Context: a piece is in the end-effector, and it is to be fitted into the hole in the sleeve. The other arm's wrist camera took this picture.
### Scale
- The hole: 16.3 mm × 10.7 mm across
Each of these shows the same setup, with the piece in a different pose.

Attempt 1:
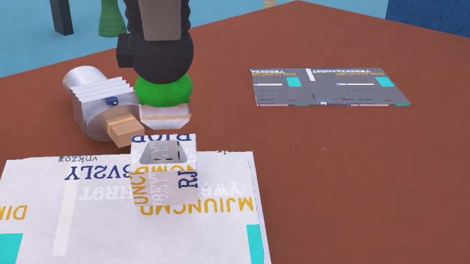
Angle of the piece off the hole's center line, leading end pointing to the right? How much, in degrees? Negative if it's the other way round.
0
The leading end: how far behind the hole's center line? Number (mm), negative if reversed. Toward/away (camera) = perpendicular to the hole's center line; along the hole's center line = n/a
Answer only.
0.5
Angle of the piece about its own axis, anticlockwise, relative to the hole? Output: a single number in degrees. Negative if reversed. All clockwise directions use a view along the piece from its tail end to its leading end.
0
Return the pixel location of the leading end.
(166, 122)
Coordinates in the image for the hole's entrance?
(163, 151)

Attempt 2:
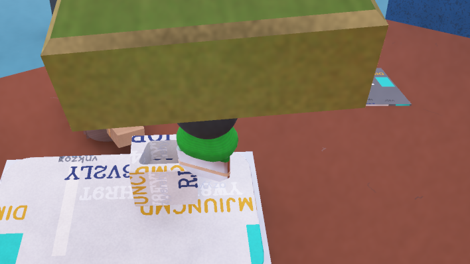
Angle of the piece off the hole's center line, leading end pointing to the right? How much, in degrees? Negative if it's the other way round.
4
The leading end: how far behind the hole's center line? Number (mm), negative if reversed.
-17.0
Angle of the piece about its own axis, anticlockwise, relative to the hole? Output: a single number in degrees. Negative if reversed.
-24
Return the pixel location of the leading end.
(209, 170)
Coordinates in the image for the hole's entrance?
(163, 151)

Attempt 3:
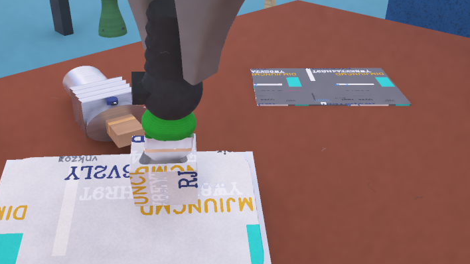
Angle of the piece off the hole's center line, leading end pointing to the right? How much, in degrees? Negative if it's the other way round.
-7
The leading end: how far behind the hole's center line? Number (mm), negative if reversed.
-1.7
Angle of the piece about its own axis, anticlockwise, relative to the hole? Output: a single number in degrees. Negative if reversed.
6
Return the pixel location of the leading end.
(166, 153)
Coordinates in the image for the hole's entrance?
(163, 151)

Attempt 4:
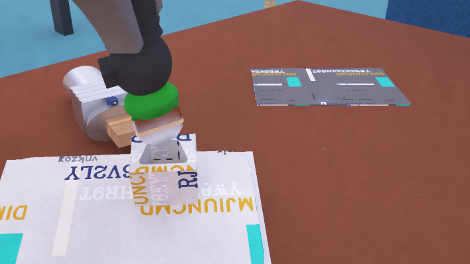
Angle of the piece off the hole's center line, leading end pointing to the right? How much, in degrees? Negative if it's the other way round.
8
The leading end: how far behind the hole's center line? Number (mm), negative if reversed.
0.2
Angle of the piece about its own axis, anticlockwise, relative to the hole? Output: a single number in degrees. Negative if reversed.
16
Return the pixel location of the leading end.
(161, 136)
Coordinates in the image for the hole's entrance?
(163, 151)

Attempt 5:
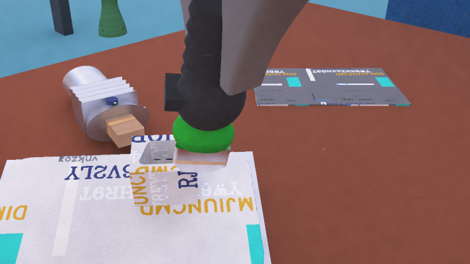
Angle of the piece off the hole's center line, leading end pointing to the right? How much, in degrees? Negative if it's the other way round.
-7
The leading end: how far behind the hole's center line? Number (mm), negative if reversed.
-15.4
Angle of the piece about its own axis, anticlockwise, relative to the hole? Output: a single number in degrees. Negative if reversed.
1
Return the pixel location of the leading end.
(196, 164)
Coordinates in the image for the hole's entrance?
(163, 151)

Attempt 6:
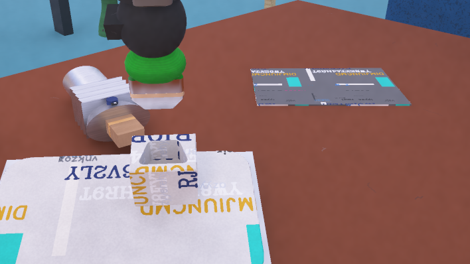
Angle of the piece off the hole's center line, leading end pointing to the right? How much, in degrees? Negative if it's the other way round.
0
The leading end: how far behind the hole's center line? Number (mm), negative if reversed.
0.0
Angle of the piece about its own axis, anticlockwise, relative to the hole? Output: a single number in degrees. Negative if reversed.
0
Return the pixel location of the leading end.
(159, 102)
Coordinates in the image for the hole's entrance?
(163, 151)

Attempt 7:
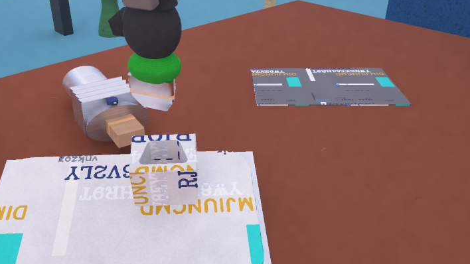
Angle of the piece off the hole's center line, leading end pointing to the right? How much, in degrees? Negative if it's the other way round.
-1
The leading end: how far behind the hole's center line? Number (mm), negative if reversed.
10.7
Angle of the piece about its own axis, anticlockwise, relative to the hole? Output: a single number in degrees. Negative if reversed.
-22
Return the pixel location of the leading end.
(157, 103)
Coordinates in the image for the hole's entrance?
(163, 151)

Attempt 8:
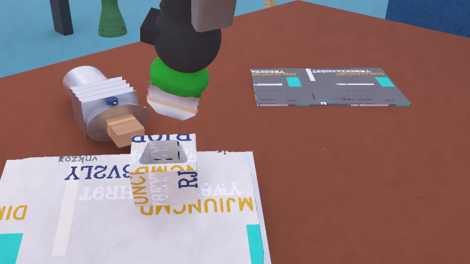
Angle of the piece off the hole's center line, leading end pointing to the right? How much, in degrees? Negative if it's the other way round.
-10
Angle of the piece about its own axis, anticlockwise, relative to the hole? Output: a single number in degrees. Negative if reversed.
-15
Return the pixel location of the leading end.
(172, 110)
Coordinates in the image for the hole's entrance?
(163, 151)
